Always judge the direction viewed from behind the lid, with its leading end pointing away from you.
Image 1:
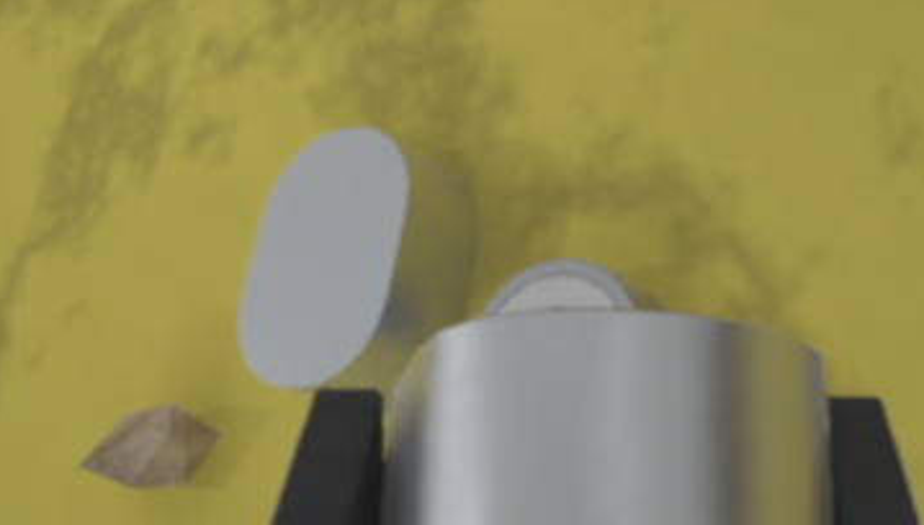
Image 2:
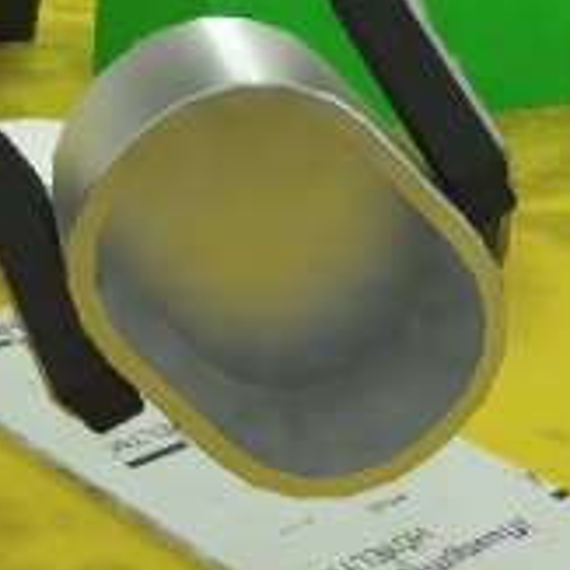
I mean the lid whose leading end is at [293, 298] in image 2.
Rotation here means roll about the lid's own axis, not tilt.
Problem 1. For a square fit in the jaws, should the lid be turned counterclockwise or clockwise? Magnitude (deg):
15° counterclockwise
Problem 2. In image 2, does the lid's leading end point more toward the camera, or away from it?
toward
